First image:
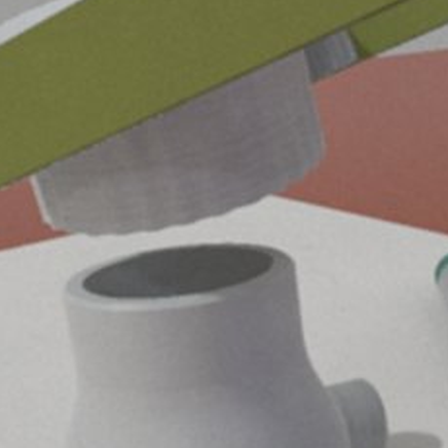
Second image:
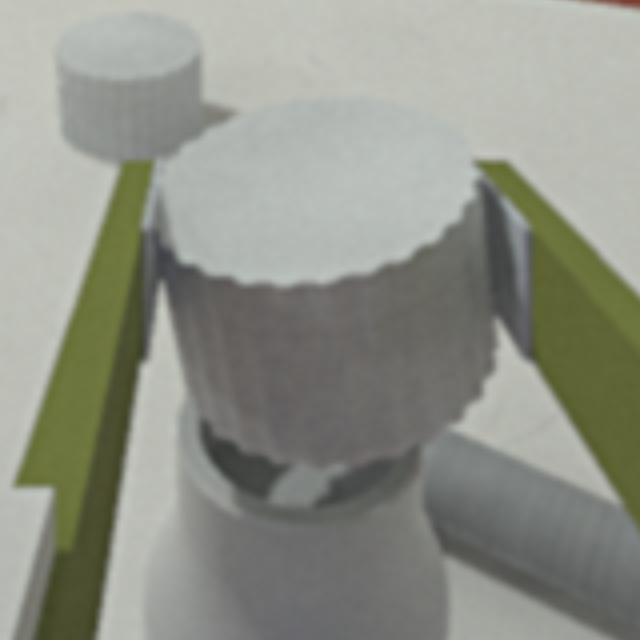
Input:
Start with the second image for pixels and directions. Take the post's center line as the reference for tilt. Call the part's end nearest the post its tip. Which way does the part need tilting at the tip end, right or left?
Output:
Left
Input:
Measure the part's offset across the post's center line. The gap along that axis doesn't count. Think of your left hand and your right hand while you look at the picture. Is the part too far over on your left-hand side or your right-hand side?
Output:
It's too far over on the right-hand side.
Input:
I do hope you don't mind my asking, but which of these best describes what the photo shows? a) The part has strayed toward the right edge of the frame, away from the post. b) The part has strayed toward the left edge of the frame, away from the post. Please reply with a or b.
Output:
a
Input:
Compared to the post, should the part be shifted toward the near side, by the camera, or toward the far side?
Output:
Toward the near side, 1.0 mm.
